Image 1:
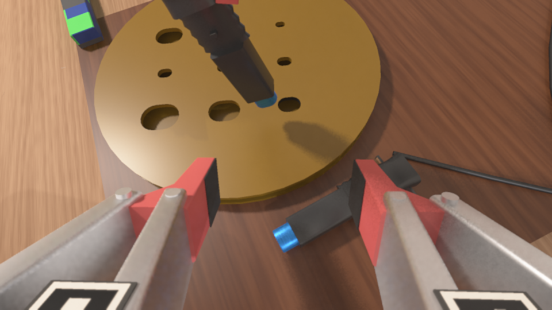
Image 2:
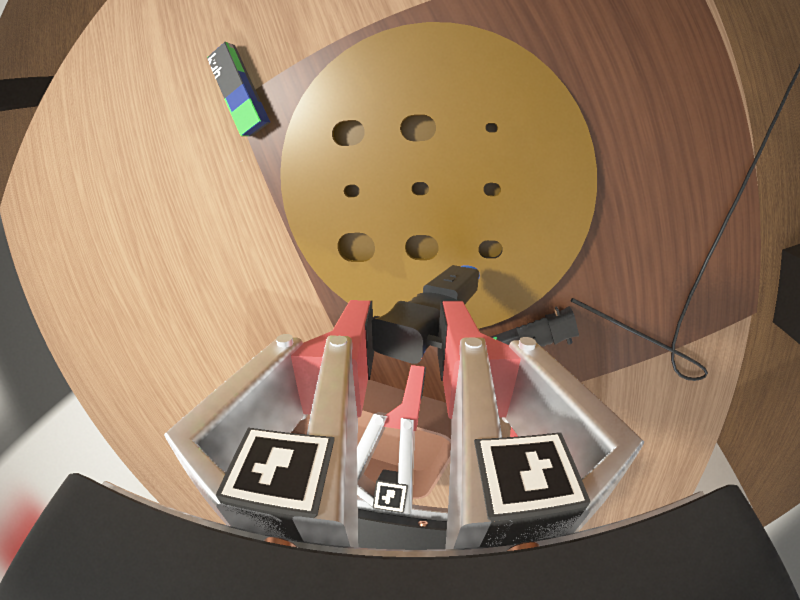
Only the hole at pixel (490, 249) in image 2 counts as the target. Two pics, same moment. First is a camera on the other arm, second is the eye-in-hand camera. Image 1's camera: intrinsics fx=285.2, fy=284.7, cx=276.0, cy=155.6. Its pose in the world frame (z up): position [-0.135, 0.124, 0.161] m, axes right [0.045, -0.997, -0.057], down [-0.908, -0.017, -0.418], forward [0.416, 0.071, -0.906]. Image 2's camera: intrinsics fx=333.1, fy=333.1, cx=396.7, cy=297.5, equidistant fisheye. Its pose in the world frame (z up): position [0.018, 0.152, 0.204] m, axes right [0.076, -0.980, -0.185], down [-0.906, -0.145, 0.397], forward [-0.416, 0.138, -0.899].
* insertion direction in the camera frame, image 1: [0.06, 0.42, 0.91]
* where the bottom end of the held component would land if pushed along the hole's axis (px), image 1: (269, 118)
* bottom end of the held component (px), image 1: (267, 100)
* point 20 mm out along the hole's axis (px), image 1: (288, 83)
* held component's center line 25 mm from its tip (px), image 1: (246, 71)
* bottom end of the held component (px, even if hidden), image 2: (469, 273)
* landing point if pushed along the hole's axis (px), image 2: (468, 263)
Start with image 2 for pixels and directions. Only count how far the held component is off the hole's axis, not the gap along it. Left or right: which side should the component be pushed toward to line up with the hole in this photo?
right
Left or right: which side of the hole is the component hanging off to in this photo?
left
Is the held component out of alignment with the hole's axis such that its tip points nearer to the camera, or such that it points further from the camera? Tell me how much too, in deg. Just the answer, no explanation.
further, 6°
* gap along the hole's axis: 18.5 mm
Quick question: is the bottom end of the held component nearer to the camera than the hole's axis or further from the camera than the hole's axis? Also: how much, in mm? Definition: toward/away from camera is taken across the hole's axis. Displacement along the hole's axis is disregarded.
further, 6.4 mm
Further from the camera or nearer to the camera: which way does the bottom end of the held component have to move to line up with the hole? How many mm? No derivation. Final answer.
nearer, 6.4 mm
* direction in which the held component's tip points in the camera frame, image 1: [0.37, 0.40, 0.84]
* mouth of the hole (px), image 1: (289, 104)
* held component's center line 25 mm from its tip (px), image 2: (453, 287)
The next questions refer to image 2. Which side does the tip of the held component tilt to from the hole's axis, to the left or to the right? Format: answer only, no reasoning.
right
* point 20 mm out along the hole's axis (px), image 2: (493, 259)
